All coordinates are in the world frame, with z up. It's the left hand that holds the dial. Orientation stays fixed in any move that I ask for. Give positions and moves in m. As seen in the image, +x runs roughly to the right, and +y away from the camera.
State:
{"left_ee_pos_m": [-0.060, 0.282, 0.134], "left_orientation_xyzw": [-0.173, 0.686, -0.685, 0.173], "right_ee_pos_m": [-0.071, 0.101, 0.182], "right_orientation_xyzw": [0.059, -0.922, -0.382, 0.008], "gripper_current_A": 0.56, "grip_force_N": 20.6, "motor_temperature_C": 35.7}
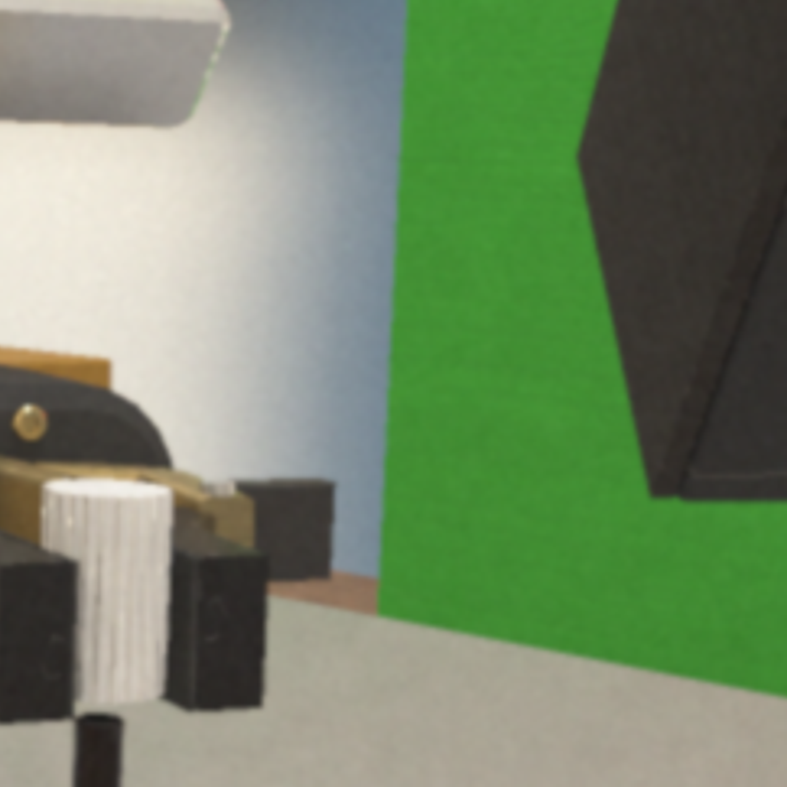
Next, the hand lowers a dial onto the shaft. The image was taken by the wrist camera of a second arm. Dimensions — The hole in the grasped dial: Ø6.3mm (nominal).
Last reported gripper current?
0.56 A
